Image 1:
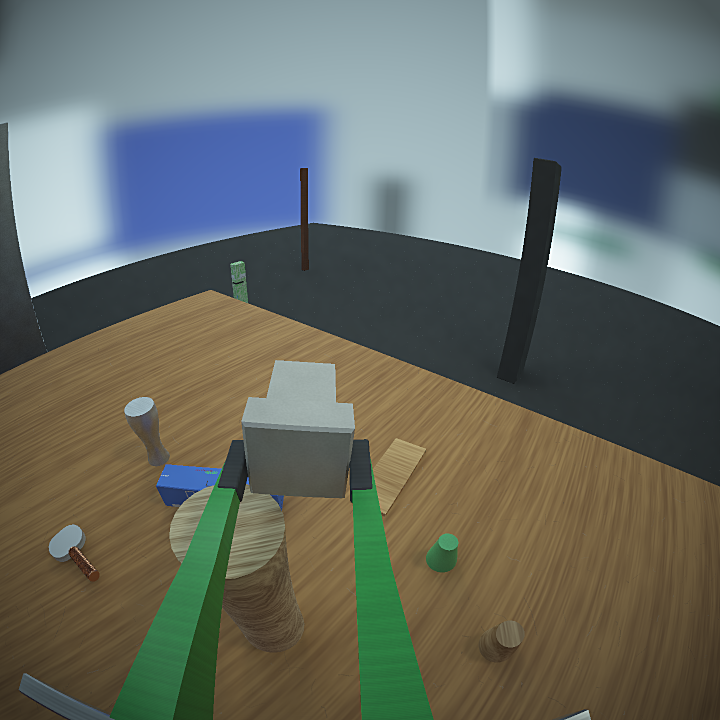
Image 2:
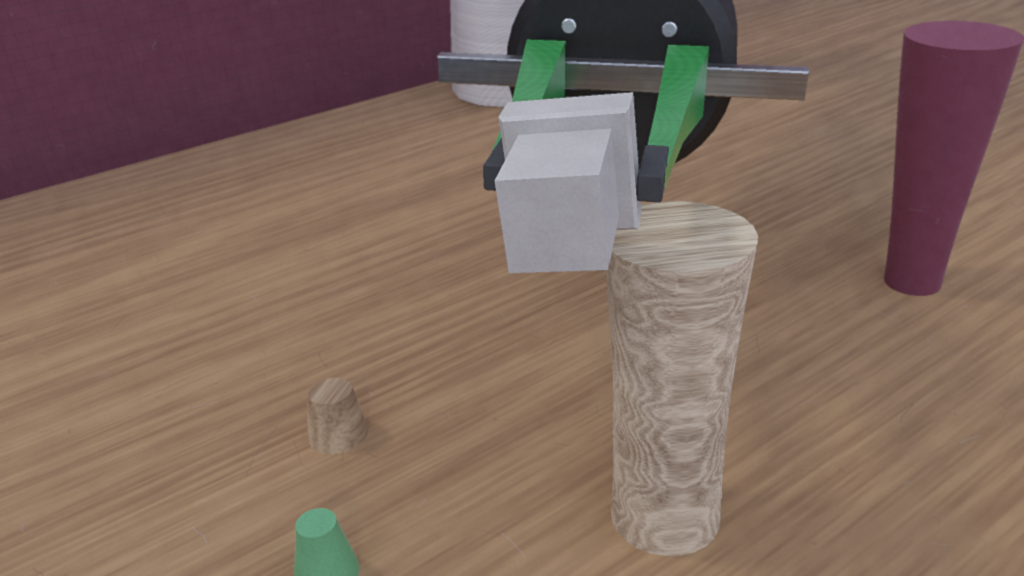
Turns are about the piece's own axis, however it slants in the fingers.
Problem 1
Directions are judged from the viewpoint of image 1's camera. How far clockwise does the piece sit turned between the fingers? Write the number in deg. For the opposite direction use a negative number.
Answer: 7

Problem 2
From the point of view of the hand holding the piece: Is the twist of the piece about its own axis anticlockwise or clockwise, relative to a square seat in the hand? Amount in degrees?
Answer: Clockwise, 7 degrees

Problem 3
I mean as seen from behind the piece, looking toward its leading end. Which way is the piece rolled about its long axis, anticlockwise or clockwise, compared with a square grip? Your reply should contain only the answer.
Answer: Clockwise
